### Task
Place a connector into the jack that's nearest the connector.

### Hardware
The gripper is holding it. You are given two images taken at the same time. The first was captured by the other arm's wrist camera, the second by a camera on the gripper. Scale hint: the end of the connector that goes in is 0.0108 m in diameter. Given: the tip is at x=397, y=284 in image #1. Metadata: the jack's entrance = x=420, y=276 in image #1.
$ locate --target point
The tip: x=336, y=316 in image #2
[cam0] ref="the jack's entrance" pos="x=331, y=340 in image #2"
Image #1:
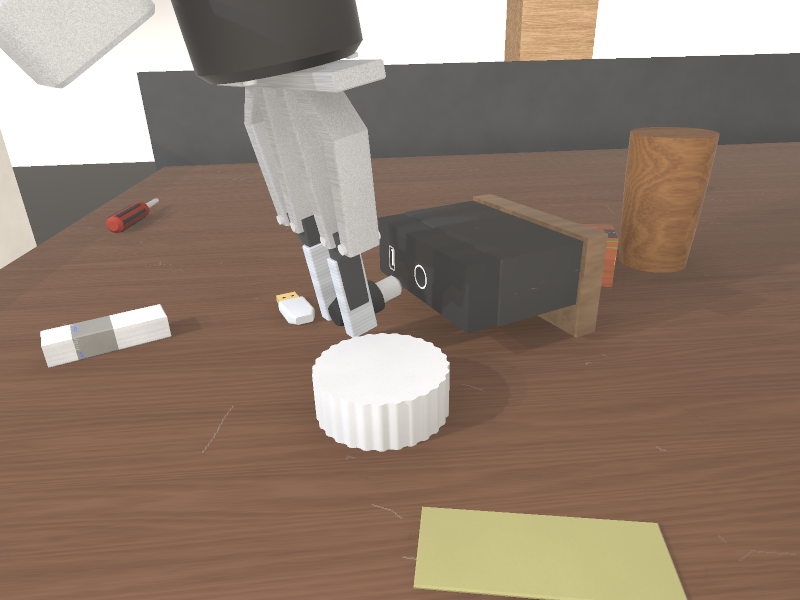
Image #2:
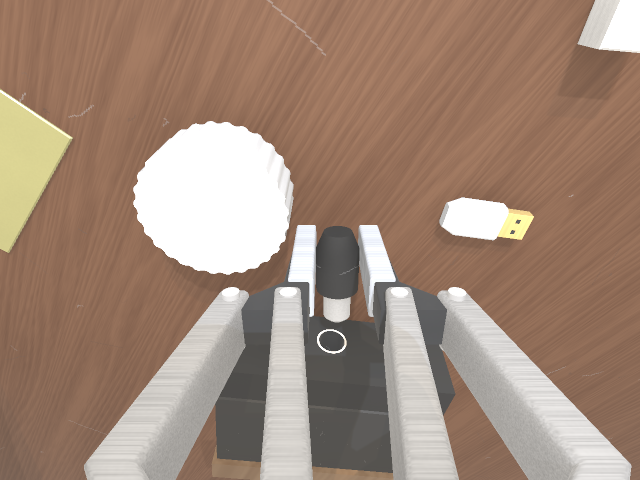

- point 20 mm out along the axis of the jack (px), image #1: x=386, y=284
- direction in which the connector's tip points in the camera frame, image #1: [0.79, -0.42, 0.45]
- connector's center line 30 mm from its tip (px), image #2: x=337, y=251
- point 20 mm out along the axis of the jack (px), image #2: x=339, y=307
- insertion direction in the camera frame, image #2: [-0.14, 0.82, 0.55]
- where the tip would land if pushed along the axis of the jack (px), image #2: x=331, y=338
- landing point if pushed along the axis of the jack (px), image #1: x=420, y=278
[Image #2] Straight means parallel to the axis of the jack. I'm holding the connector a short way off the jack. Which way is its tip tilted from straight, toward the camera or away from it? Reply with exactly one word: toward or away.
toward
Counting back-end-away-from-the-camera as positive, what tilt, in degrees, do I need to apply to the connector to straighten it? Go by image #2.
-8 degrees
